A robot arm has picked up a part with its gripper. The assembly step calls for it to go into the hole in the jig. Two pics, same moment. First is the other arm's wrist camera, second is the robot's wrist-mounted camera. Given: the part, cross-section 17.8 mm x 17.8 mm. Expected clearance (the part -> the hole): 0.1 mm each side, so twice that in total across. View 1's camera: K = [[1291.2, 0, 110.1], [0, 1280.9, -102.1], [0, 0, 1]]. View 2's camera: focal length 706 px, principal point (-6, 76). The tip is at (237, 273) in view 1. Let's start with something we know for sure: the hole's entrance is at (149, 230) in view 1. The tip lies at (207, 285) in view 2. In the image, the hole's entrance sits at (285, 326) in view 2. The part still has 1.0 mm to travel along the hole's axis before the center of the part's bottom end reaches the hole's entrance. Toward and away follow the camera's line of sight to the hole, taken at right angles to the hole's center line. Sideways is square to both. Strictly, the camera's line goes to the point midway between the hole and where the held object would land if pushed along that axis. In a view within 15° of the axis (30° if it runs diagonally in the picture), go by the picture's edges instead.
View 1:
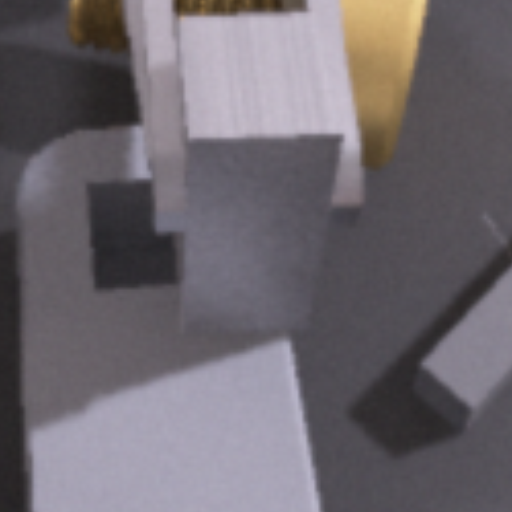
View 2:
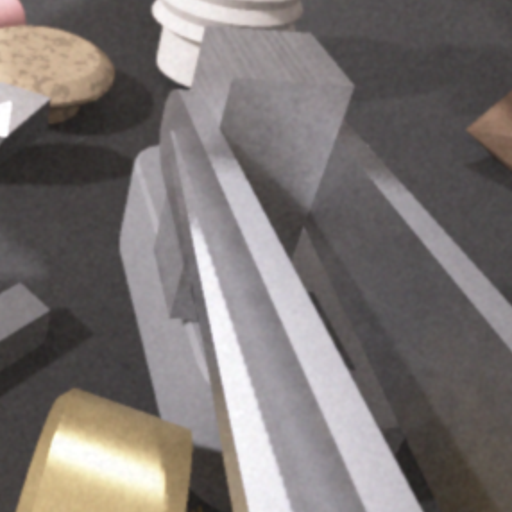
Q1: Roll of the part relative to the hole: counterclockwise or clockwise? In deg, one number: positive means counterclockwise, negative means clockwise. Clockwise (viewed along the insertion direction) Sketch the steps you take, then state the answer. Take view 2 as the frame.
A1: Across its tip, its midline runs from (160, 281) to (253, 288)
Matched to the hole, that would run from (161, 283) to (253, 286)
So it's rolled about 3° clockwise
So: -3
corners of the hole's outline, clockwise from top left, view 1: (86, 183), (201, 174), (216, 281), (94, 291)
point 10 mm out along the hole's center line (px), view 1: (149, 197)
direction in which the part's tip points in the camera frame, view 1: [0.02, 0.69, 0.72]
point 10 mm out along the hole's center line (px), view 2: (300, 286)
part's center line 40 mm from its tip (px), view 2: (259, 107)
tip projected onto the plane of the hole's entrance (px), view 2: (206, 288)
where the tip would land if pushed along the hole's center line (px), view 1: (237, 276)
